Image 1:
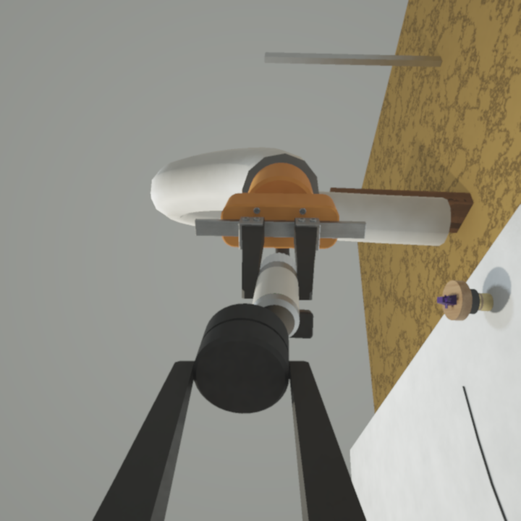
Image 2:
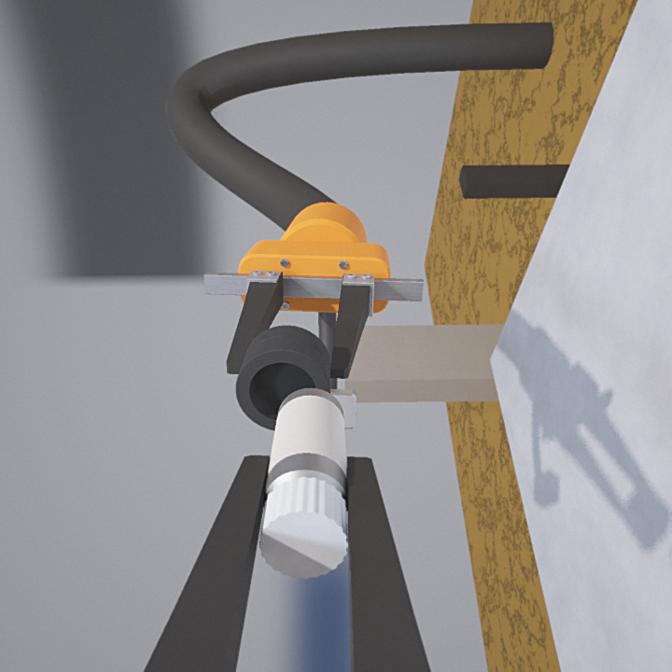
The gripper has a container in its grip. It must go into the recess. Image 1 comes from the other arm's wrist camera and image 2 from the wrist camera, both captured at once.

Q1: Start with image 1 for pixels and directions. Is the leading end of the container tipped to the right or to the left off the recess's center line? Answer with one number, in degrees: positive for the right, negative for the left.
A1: -1
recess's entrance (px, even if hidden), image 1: (246, 340)
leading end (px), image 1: (274, 322)
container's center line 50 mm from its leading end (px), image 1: (278, 275)
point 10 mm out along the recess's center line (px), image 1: (248, 326)
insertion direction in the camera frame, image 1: [-0.06, 0.39, -0.92]
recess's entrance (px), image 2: (282, 392)
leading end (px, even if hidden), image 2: (311, 413)
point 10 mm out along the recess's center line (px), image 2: (280, 407)
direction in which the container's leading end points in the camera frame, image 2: [-0.01, -0.39, 0.92]
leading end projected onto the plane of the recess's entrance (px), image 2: (312, 392)
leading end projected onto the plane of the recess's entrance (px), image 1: (273, 341)
